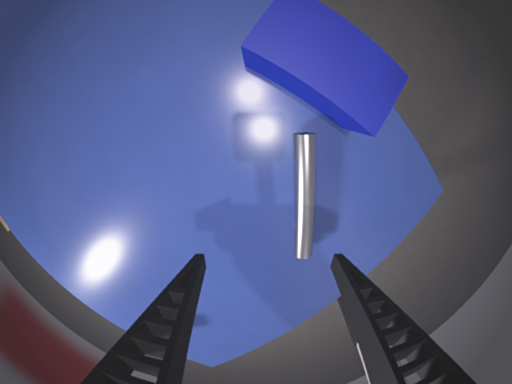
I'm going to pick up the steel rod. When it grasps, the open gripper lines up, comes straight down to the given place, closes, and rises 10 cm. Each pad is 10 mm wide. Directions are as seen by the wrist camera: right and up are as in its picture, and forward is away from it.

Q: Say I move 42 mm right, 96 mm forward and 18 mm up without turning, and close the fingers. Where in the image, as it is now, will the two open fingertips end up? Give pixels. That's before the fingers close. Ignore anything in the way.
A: (272, 210) and (337, 210)

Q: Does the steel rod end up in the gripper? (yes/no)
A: no
